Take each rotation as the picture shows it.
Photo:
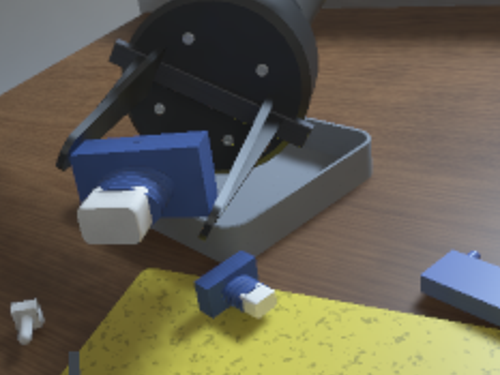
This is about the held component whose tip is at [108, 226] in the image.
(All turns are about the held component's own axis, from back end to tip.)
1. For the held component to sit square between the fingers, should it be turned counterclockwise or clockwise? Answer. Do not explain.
Clockwise
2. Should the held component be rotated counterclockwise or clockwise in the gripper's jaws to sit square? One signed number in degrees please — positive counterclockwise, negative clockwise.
-31.6
